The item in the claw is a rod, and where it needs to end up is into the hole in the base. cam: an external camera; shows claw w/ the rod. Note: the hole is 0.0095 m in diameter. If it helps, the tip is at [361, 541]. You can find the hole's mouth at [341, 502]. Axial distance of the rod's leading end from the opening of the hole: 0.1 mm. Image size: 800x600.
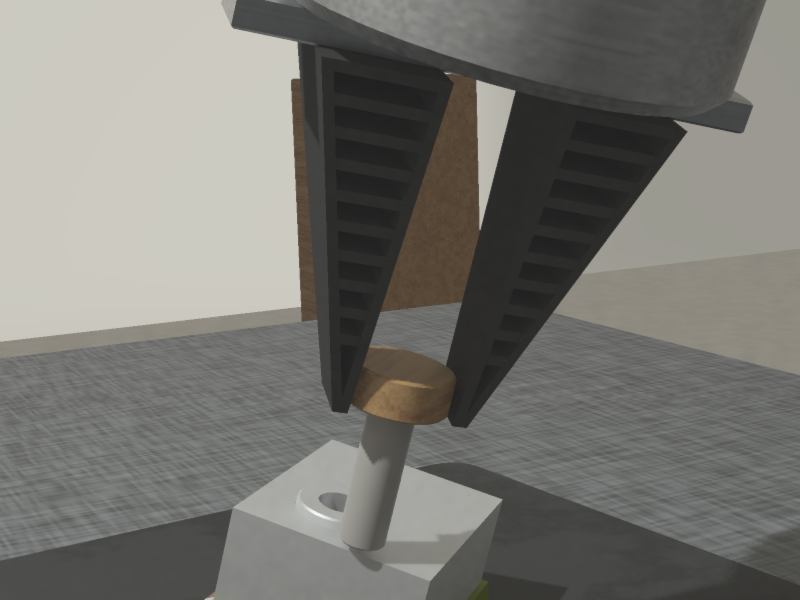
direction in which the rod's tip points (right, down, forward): [-0.23, 0.94, 0.26]
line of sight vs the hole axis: 67 deg
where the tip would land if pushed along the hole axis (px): [361, 542]

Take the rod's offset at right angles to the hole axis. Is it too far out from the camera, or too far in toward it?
Too far in toward the camera, 16.6 mm.

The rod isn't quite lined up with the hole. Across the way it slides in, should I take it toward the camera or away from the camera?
away
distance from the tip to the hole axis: 17.5 mm
